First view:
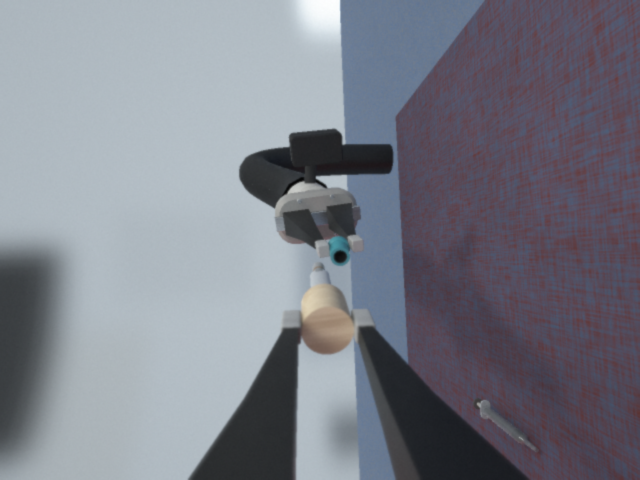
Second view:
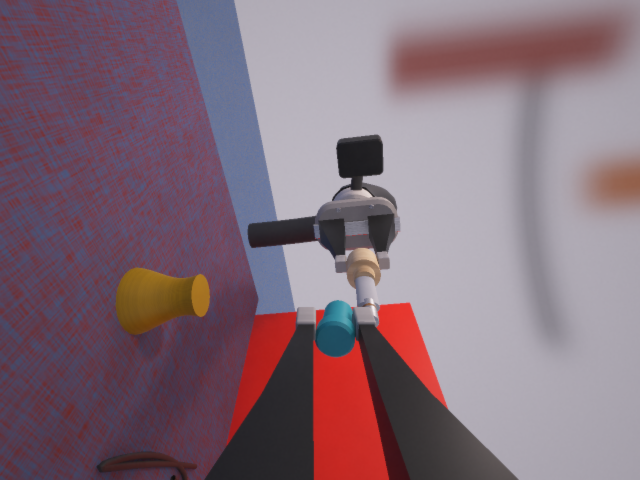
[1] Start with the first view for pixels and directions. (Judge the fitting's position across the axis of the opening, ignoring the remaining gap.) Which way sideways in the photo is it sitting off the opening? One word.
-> left
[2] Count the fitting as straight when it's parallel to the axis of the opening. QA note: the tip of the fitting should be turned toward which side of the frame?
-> Right
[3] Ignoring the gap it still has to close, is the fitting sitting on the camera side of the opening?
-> No
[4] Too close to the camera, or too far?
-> Too far.
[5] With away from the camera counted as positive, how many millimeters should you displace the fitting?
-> -5.1 mm
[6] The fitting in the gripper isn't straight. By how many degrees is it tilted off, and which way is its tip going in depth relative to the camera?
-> 2°, tip away from the camera
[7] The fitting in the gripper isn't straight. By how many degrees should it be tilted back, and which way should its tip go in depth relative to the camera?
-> 2°, tip toward the camera
